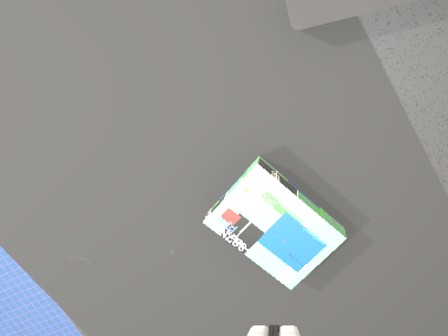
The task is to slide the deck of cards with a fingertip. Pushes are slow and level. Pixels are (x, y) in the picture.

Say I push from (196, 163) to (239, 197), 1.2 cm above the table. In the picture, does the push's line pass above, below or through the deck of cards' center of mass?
Through it

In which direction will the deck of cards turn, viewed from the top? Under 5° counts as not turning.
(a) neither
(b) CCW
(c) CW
a
